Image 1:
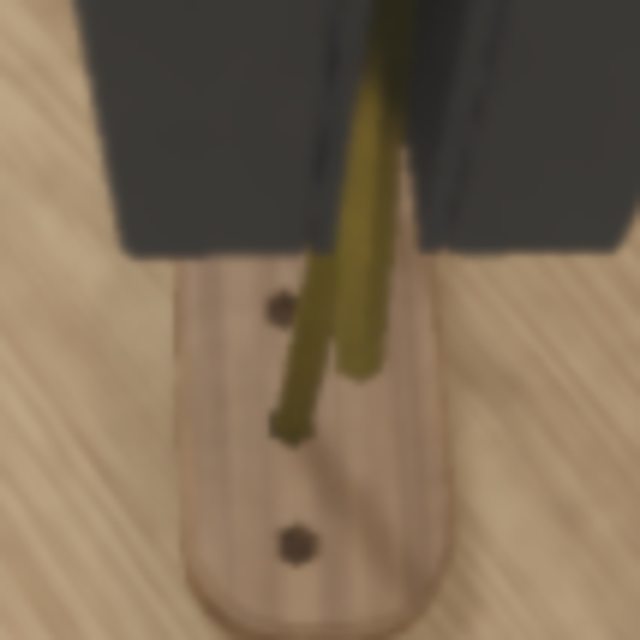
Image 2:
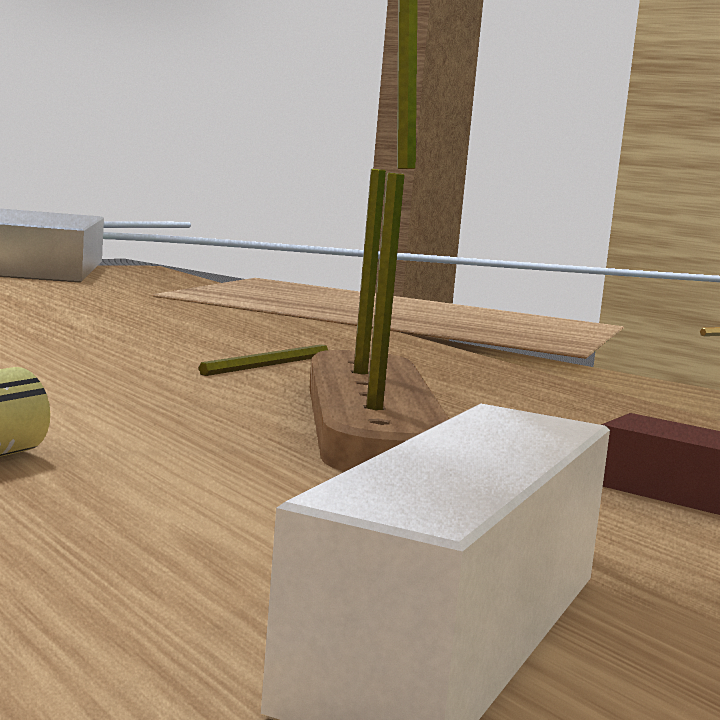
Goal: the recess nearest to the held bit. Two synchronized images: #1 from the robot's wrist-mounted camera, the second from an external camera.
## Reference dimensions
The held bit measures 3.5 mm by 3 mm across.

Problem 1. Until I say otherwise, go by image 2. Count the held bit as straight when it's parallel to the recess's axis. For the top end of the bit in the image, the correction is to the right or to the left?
right

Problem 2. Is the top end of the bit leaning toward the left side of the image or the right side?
Left side
